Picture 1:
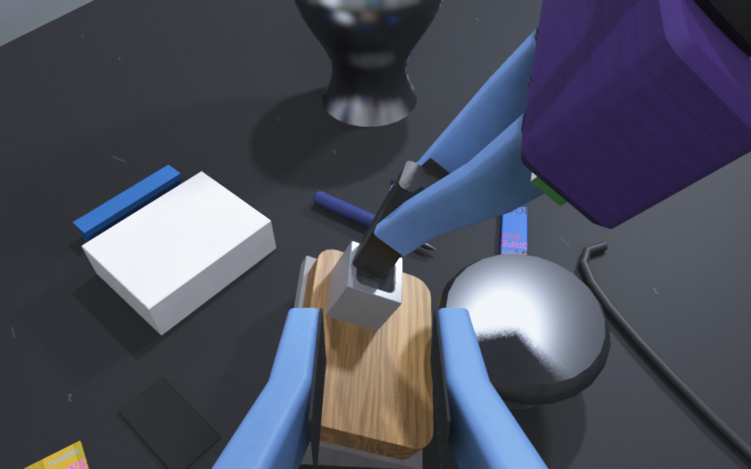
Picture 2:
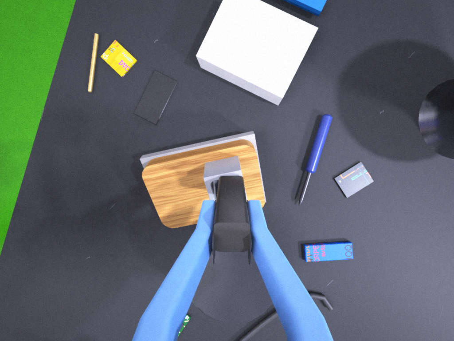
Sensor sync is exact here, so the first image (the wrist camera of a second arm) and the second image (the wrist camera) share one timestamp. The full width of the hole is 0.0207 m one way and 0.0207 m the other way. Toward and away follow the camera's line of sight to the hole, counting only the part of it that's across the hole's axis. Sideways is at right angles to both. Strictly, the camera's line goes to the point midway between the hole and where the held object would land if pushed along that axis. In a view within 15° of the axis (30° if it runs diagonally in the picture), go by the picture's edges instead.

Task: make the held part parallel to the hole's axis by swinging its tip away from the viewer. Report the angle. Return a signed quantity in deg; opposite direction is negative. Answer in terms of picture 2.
-4

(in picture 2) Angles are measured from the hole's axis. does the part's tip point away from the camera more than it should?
yes

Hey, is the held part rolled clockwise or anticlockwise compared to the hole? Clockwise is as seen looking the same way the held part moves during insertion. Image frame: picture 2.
Clockwise

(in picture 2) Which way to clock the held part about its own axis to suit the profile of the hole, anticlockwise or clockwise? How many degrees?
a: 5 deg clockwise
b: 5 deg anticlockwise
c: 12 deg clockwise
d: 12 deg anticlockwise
d

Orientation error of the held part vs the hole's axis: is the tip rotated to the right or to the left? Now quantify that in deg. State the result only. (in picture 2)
Right, 2 deg

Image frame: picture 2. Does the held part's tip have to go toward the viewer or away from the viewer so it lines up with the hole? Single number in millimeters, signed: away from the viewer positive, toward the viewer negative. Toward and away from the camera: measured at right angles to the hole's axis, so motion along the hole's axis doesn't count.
4.1

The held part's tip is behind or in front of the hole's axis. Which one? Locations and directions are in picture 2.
In front
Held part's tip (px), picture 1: (372, 259)
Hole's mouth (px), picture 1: (376, 271)
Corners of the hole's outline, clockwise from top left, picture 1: (359, 249), (395, 262), (394, 293), (356, 281)
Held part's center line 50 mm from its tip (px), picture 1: (412, 197)
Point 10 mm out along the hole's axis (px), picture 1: (385, 260)
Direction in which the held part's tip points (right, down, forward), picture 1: [-0.36, 0.59, 0.72]
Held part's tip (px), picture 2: (231, 187)
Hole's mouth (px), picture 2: (226, 190)
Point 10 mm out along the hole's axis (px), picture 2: (226, 197)
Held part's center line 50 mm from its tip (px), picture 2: (231, 225)
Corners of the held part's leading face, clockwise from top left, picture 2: (218, 175), (243, 175), (243, 197), (219, 197)
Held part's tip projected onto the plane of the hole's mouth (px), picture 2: (231, 185)
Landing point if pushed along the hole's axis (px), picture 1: (370, 262)
